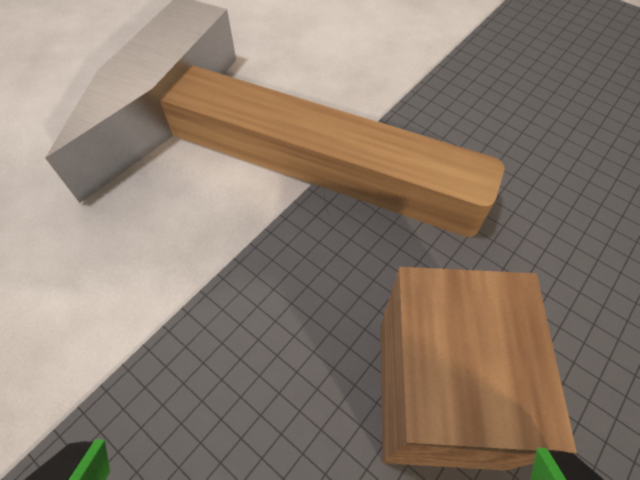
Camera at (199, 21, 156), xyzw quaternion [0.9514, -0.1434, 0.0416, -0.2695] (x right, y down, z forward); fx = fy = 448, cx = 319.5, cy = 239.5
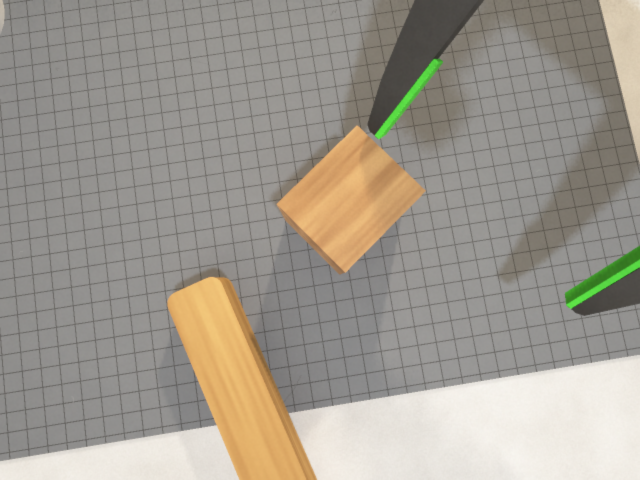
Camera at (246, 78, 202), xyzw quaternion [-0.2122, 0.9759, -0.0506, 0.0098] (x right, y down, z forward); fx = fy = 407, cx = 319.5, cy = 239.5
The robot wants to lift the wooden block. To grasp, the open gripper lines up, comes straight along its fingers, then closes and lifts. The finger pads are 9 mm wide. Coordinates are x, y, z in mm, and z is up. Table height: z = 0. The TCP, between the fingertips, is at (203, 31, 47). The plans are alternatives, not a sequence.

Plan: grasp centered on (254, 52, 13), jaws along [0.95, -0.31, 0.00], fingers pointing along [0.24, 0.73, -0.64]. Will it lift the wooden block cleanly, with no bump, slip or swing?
Yes

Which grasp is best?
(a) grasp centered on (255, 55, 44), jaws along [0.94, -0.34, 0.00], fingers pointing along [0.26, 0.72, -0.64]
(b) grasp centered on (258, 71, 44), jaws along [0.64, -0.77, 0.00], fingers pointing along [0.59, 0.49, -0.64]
(a)

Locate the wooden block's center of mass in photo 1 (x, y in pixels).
(455, 373)
